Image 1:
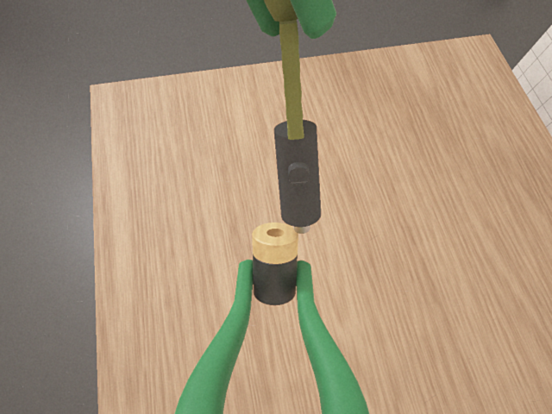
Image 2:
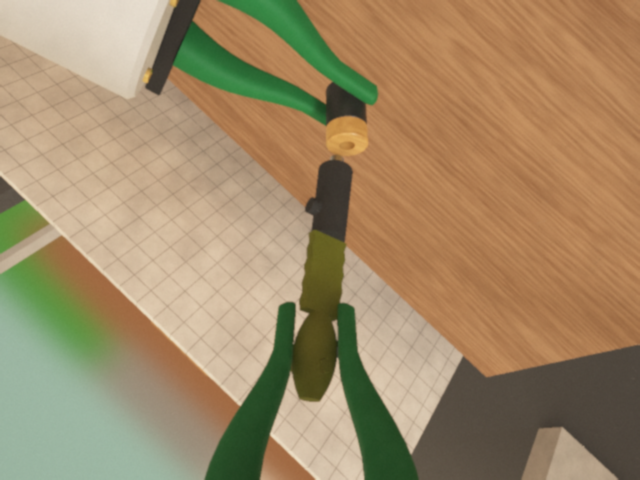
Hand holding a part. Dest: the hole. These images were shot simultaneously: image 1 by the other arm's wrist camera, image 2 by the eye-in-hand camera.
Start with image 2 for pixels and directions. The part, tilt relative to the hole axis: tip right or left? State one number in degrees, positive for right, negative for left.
6
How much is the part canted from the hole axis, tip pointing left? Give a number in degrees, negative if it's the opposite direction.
-6
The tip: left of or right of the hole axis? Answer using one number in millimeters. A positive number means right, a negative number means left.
-3.8
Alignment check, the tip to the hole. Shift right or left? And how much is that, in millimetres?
3.8 mm right
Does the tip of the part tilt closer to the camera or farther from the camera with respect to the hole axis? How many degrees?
12 deg farther
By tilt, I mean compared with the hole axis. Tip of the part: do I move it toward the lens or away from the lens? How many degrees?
Toward the lens, 12°
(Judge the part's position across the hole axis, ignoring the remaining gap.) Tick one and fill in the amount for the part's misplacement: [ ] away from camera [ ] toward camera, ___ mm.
Away from camera, 8.1 mm
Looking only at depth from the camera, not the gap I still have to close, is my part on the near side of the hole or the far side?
It's on the far side.
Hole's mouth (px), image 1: (275, 232)
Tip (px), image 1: (302, 228)
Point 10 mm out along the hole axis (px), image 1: (275, 204)
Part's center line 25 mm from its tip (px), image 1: (297, 162)
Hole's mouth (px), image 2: (347, 145)
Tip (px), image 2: (336, 159)
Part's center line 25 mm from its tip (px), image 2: (330, 213)
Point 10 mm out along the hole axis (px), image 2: (347, 170)
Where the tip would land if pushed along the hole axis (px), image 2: (336, 157)
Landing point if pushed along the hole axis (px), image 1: (302, 230)
